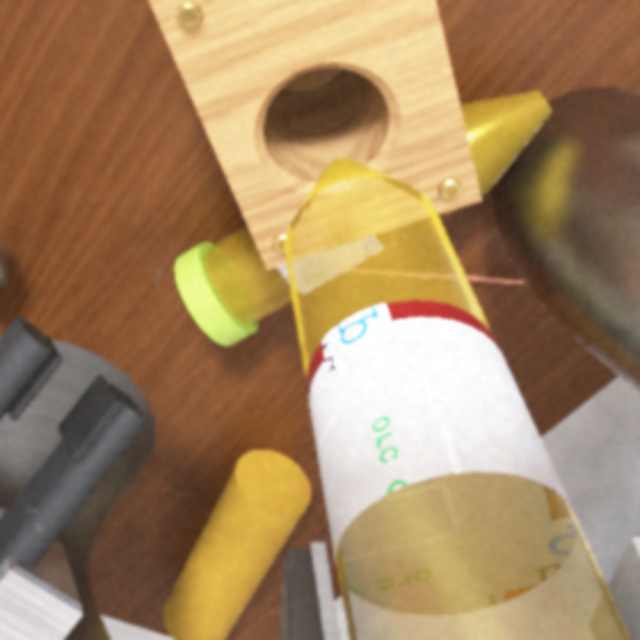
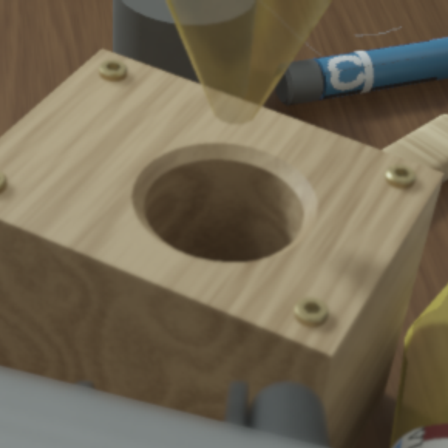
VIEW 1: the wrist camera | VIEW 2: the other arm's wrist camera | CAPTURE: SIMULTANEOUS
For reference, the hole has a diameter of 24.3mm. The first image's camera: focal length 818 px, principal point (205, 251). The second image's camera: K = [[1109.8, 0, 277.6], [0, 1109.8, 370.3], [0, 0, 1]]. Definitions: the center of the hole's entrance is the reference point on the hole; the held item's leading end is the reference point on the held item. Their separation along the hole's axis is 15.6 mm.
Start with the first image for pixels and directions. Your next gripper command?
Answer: It's lined up and straight, so push it straight in.
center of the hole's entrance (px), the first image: (327, 131)
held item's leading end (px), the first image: (341, 173)
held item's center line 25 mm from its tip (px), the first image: (366, 257)
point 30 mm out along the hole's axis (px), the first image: (353, 218)
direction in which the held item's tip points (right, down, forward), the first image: [-0.02, -0.58, 0.81]
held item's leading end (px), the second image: (234, 111)
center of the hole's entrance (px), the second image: (225, 199)
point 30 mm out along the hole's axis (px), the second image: (241, 19)
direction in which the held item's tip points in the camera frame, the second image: [-0.11, 0.67, 0.74]
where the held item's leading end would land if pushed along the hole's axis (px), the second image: (226, 199)
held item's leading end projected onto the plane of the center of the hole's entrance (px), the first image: (328, 131)
